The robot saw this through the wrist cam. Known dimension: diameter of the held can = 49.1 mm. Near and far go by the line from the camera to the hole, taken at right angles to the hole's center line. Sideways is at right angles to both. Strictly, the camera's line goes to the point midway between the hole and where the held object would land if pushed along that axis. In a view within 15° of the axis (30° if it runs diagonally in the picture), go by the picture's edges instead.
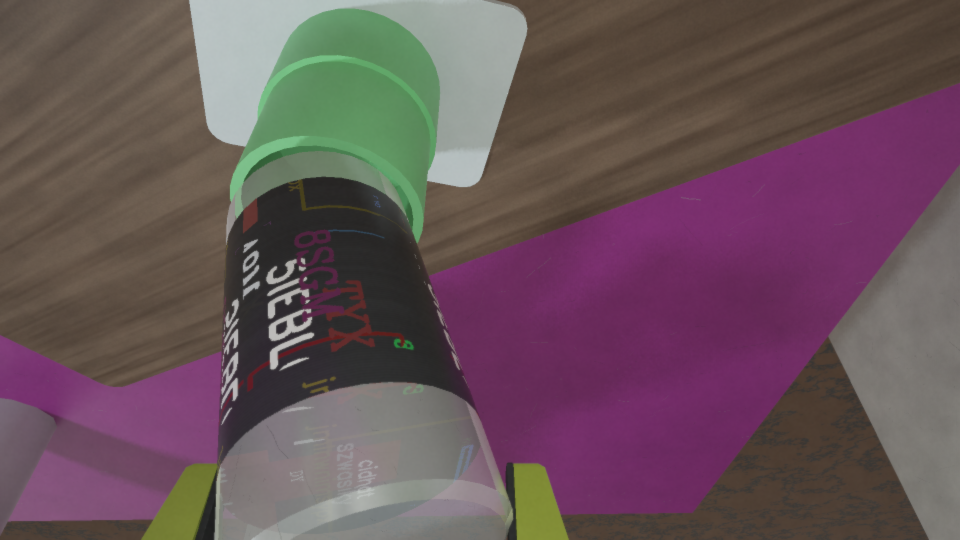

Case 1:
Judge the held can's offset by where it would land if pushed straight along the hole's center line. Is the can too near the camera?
Yes

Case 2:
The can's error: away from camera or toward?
Toward the camera.

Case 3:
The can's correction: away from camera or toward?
Away from the camera.

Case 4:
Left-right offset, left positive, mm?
2.1 mm

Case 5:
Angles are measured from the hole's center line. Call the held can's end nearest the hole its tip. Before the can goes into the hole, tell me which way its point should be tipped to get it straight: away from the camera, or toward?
Toward

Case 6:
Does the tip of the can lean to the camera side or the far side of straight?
It leans to the far side, by 13°.

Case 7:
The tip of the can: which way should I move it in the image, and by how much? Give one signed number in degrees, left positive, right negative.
-13°
